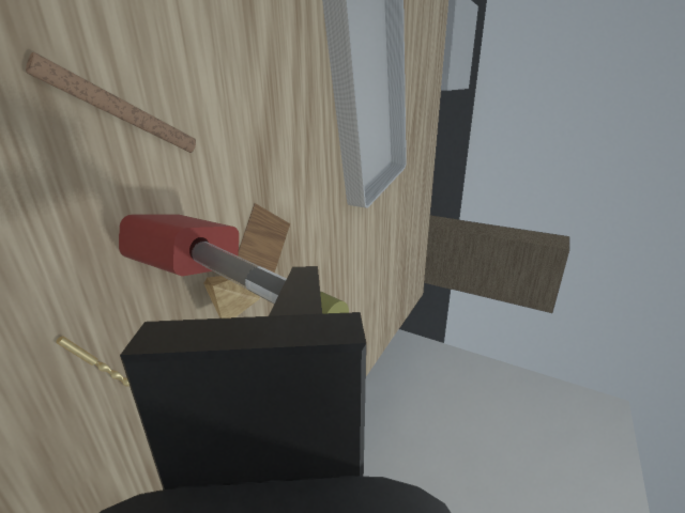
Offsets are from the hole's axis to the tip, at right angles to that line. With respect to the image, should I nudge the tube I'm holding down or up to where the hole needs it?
up

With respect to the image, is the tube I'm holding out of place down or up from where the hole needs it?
down

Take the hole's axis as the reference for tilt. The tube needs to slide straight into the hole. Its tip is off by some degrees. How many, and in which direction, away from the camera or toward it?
9 degrees, away from the camera.

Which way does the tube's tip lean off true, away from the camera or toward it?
Away

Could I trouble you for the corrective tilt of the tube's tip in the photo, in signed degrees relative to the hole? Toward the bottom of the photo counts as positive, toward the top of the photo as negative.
+6°

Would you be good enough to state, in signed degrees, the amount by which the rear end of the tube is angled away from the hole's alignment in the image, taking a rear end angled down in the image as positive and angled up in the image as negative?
+6°

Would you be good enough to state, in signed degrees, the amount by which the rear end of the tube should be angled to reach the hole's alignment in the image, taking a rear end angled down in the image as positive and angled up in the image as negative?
-6°
